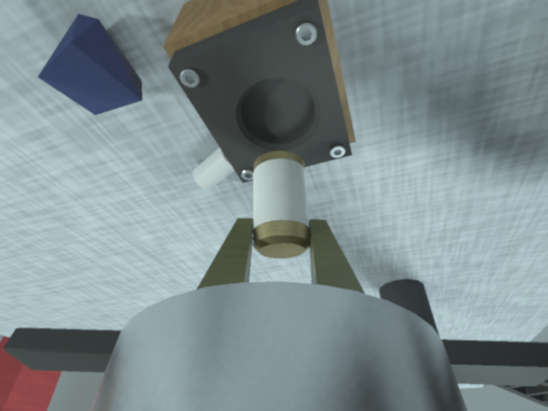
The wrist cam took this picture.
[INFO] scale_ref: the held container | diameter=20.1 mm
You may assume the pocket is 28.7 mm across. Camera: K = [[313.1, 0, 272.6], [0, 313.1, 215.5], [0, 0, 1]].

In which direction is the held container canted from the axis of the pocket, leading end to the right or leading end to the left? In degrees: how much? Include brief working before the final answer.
Leading end at [278, 162]
30 mm back along its center line: [281, 231]
If it were straight, that would be at [279, 223]
The difference has a component of 2.3 px to the right
At about 2.86 px/mm, that's 2.3 / 2.86 = 0.8 mm
Its rear end leans asin(0.8 / 30) = 2° that way, so its leading end points to the left
Final answer: left, 2°

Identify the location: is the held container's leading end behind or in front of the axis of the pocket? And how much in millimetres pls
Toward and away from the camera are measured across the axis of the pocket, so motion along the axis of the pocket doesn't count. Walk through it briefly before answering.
Leading end at [278, 162], pocket at [278, 117]
Gap along the axis ≈ 10.0 mm
Pushed straight in, it lands at [278, 145]
Its miss has a component of 28.0 px away from the viewer
Scale that way ≈ 2.04 px/mm
Offset = 28.0 / 2.04 = 13.7 mm
Final answer: behind, 13.7 mm

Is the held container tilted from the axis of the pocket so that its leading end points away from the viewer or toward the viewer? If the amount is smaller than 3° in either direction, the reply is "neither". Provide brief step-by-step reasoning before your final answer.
Leading end at [278, 162]
30 mm back along its center line: [281, 231]
If it were straight, that would be at [279, 223]
The difference has a component of 10.1 px away from the viewer
At about 1.65 px/mm, that's 10.1 / 1.65 = 6.1 mm
Its rear end leans asin(6.1 / 30) = 12° that way, so its leading end points toward the viewer
Final answer: toward
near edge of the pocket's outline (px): [278, 82]
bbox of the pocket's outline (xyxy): [240, 82, 315, 146]
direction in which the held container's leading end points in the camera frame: [-0.02, -0.90, 0.43]
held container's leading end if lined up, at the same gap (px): [278, 134]
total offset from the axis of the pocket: 13.7 mm
